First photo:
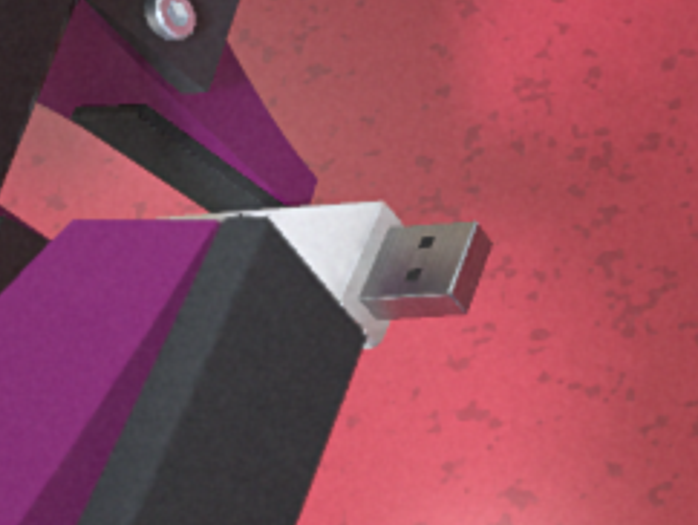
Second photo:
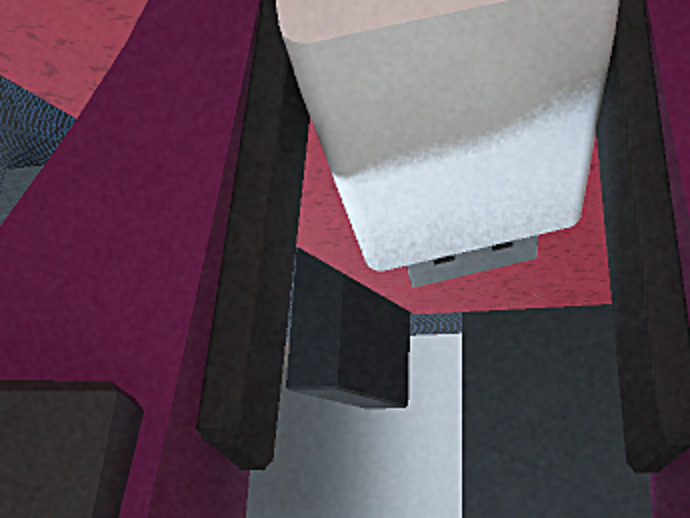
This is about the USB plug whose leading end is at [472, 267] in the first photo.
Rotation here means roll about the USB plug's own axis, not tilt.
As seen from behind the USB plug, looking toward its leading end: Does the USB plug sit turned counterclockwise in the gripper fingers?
Yes
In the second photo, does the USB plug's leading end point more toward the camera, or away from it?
Away
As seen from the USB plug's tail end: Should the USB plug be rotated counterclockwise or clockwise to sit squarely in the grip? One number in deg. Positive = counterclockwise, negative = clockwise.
-13
